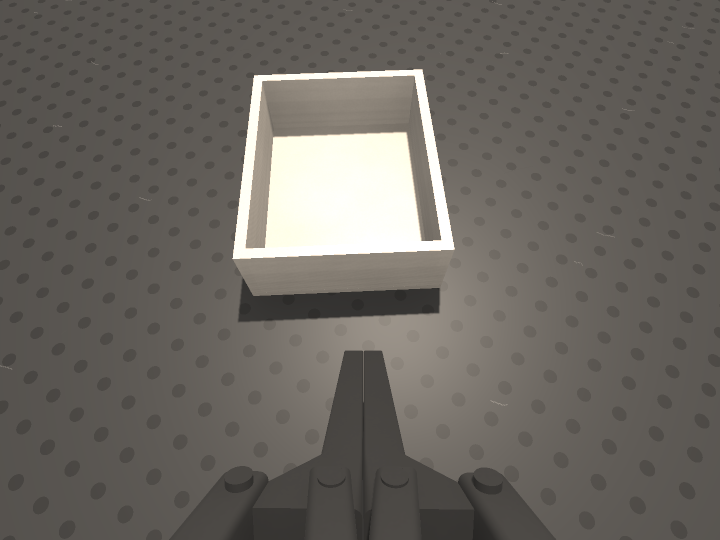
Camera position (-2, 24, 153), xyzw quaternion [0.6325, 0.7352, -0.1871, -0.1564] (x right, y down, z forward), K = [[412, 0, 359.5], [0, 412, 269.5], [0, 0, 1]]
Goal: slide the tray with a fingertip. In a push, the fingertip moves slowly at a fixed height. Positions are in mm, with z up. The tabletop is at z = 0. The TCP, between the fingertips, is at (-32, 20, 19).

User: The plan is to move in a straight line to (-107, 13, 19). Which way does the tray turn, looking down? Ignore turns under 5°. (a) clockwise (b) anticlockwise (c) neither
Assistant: b

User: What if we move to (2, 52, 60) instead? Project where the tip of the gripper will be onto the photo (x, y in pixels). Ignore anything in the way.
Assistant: (502, 537)
